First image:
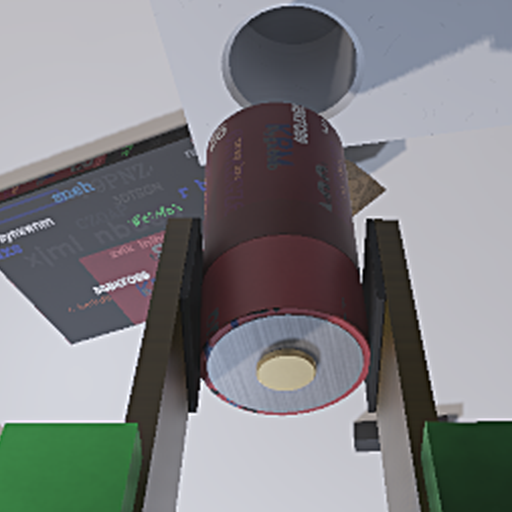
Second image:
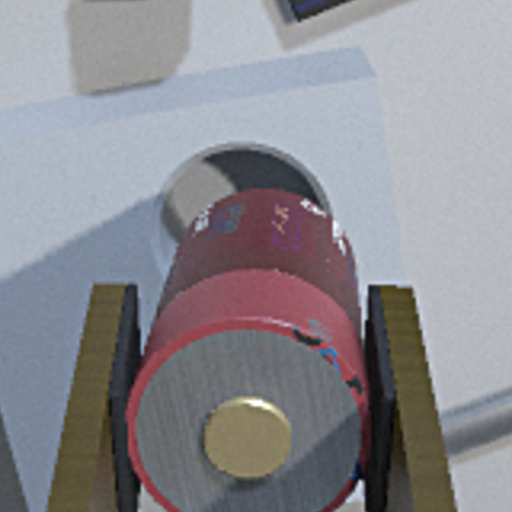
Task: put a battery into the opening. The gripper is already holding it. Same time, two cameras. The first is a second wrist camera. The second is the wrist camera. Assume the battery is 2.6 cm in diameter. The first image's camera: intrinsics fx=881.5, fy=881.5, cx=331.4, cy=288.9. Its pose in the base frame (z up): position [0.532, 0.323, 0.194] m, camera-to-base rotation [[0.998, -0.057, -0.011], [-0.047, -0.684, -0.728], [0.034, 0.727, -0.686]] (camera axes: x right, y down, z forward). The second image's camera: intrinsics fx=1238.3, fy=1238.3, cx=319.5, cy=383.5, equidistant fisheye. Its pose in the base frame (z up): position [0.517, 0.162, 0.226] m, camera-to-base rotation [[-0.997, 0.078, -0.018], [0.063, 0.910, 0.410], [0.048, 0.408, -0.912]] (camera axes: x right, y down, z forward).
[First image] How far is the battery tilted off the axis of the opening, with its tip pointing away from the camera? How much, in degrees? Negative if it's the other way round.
0

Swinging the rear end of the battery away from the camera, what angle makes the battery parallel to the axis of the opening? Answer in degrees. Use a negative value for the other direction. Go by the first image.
0

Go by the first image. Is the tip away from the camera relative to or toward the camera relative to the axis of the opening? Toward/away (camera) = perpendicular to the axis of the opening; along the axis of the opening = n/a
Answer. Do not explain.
away

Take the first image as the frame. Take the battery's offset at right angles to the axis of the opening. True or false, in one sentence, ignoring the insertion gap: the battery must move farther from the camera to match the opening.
False, it must not move farther from the camera.

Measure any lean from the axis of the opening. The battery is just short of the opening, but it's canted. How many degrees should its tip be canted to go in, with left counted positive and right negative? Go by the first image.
-2°

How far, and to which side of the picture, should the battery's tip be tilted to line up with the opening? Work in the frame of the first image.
2° to the right

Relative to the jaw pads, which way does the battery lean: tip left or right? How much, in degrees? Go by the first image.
left, 2°

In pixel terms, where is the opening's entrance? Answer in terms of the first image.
(293, 68)

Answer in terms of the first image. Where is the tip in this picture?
(275, 158)

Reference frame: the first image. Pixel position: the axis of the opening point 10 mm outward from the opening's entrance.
(293, 96)

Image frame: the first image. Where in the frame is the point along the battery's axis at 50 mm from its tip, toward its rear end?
(286, 366)

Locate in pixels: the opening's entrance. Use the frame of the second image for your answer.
(241, 232)

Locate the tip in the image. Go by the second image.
(264, 277)

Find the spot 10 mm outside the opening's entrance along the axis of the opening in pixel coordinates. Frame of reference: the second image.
(240, 250)

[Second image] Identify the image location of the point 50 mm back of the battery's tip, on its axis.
(247, 435)

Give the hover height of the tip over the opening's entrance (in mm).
28 mm

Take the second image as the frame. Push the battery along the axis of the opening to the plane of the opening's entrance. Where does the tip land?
(263, 220)

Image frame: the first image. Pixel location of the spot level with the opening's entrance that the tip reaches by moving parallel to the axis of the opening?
(276, 76)

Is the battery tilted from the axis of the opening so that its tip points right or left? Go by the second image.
right

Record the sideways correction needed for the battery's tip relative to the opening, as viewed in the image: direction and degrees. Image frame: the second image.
Left, 2°
